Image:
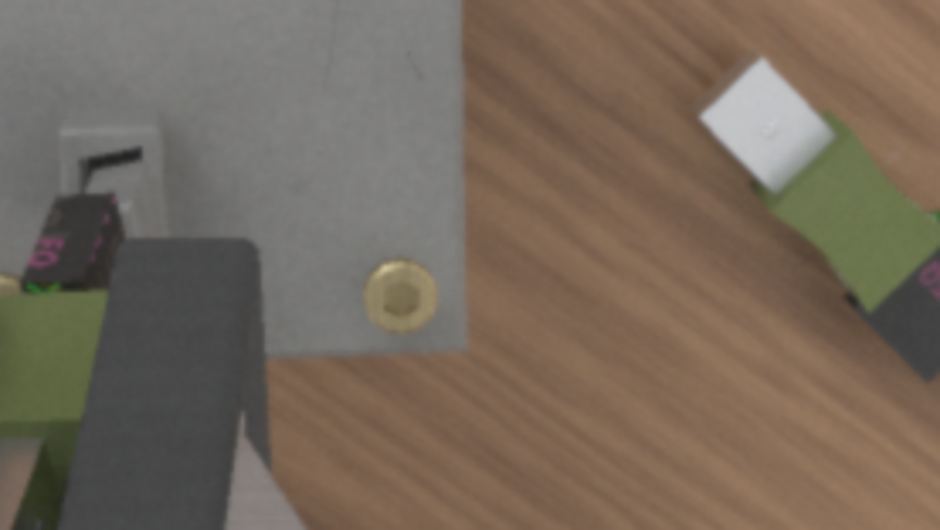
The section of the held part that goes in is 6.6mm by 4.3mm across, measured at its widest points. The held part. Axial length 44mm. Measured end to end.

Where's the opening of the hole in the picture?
(112, 193)

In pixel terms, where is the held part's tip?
(128, 195)

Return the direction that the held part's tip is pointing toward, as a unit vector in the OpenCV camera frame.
[0.09, -0.56, 0.83]

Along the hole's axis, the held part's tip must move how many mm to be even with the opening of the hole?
Can't tell exactly from nearly end-on: about 0 to 13 mm. A look from the side would help.

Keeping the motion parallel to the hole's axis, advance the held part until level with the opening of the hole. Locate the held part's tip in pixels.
(130, 187)

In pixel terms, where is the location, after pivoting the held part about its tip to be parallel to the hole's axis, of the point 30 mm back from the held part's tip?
(106, 309)

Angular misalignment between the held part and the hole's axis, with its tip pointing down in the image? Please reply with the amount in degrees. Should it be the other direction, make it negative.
-19.8

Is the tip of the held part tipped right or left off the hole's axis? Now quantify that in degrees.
right, 10.0°

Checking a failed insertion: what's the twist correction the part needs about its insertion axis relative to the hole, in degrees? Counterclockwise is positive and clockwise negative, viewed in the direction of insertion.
-5.9°

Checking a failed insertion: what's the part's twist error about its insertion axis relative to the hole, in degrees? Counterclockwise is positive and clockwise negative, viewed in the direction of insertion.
5.9°
